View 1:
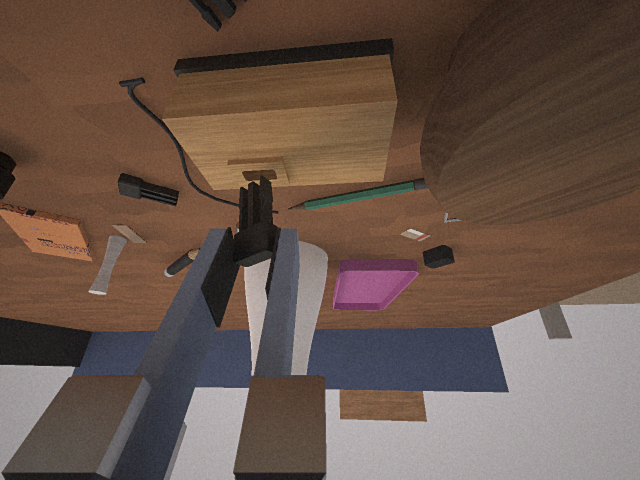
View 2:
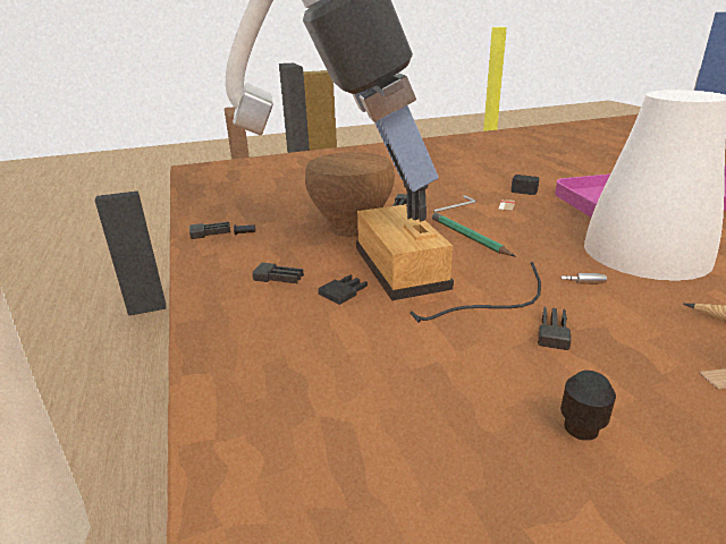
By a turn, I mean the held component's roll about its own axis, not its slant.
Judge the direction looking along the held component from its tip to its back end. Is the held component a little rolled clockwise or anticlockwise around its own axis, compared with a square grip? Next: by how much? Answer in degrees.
32° clockwise
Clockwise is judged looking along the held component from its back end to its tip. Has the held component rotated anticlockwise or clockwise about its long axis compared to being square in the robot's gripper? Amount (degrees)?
32° anticlockwise
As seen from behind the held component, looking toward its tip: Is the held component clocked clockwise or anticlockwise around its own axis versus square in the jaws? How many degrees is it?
32° anticlockwise
